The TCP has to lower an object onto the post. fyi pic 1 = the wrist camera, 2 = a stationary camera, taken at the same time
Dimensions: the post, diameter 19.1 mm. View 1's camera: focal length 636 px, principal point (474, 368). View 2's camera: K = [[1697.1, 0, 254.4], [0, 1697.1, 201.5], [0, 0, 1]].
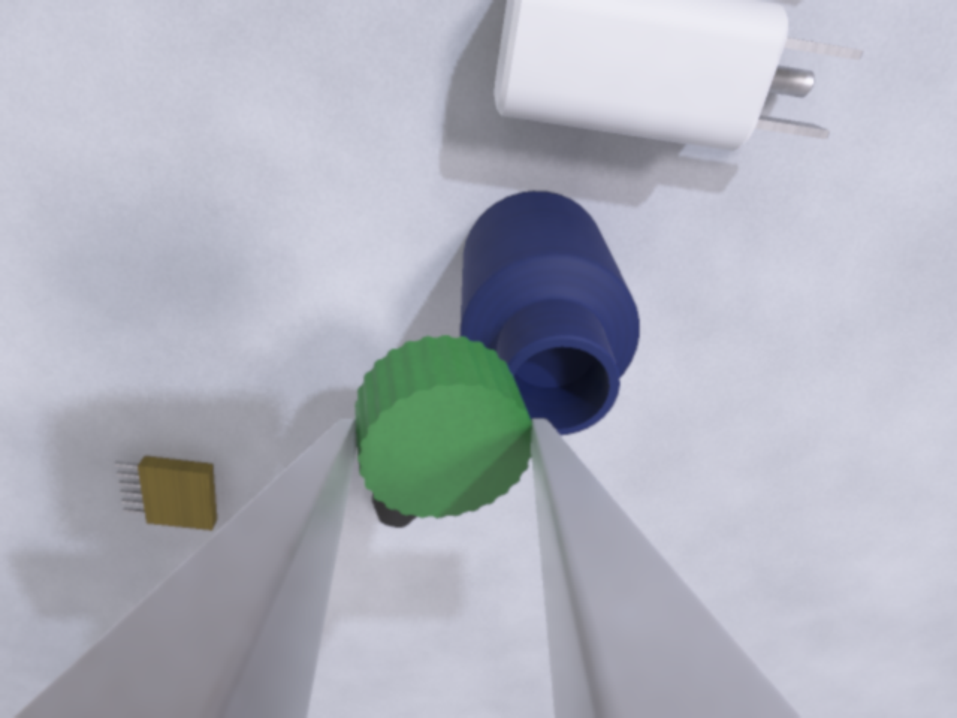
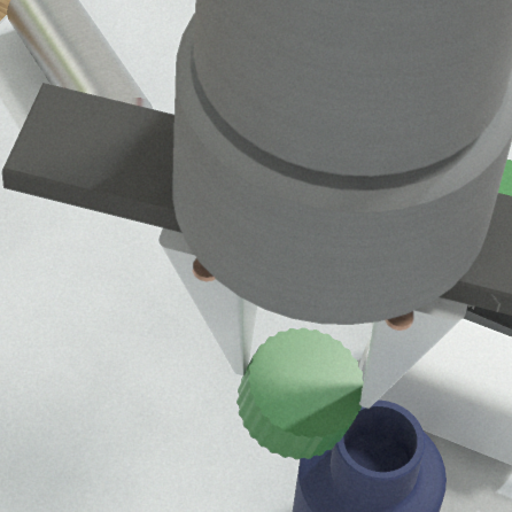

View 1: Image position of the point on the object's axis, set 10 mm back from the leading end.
(446, 447)
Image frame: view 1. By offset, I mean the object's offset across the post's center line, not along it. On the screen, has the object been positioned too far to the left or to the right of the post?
It has been positioned too far to the left.
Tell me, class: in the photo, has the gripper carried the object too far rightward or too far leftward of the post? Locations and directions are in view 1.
It has carried it too far leftward.
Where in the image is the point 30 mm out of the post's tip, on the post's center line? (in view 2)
(396, 366)
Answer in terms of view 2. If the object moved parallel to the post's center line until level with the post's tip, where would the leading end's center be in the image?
(292, 414)
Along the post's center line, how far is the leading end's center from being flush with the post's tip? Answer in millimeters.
4.3 mm
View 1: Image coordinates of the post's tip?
(560, 389)
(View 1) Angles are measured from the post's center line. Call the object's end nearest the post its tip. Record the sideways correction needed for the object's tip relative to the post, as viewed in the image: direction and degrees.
Right, 10°
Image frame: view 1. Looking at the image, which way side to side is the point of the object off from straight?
Left
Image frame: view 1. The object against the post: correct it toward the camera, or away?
away
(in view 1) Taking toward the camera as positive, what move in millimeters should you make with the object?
-1.7 mm
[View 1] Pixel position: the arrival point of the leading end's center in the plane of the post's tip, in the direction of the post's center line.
(438, 388)
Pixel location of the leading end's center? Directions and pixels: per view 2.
(293, 404)
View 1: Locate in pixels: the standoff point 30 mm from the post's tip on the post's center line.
(589, 529)
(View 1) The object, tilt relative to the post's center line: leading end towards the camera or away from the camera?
Towards
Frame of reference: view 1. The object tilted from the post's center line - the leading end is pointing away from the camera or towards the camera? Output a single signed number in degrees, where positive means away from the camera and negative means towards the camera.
-4
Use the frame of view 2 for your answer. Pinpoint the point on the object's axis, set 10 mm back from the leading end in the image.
(304, 385)
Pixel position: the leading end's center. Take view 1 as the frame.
(436, 403)
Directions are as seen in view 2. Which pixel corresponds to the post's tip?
(380, 438)
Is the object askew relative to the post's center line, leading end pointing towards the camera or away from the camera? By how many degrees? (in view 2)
4 degrees away
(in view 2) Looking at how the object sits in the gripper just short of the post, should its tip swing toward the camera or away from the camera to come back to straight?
Its tip should swing 4° toward the camera.
